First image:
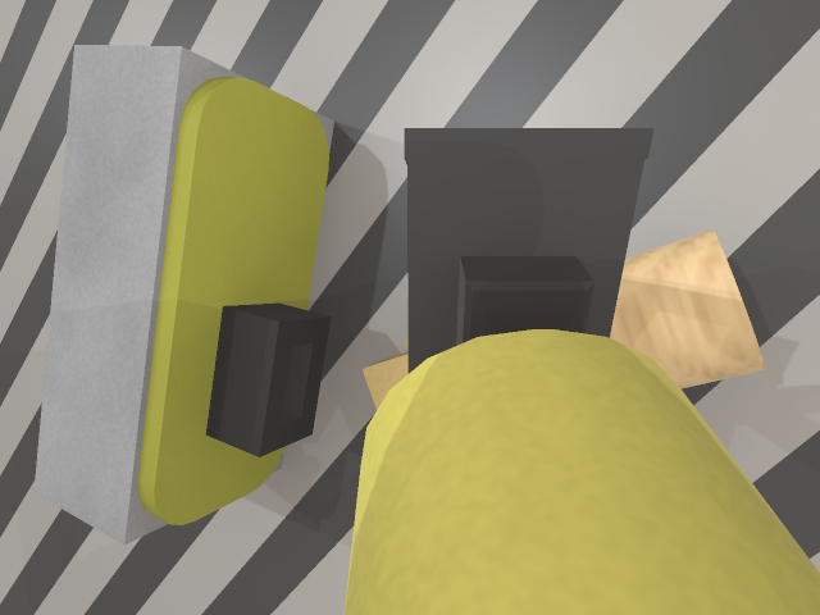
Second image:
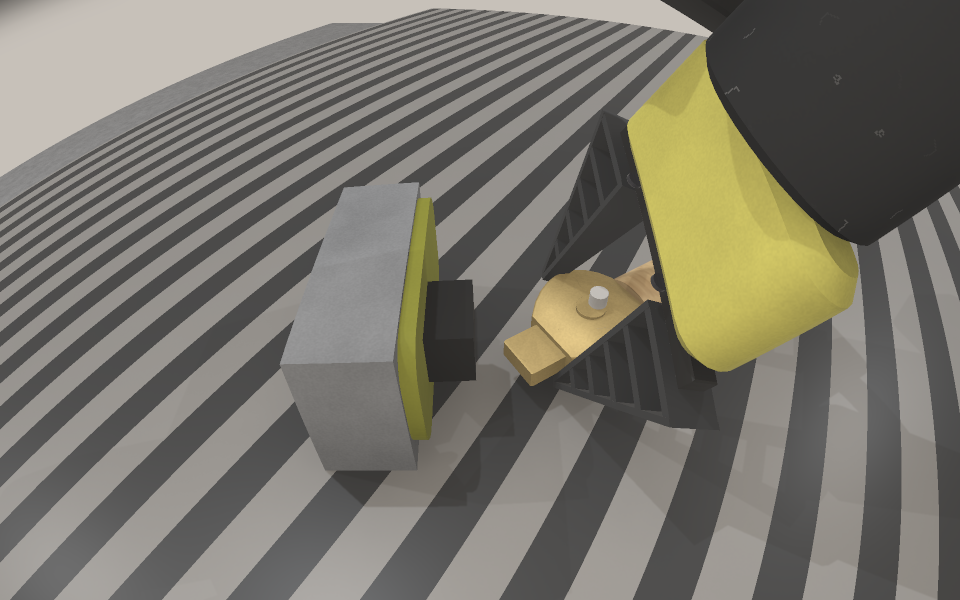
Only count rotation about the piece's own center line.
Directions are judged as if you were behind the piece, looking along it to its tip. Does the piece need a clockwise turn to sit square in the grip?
no
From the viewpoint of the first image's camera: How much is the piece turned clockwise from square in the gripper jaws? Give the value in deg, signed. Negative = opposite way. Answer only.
19
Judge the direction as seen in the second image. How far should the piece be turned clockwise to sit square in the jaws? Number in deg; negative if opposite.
19
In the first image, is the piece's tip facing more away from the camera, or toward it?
away
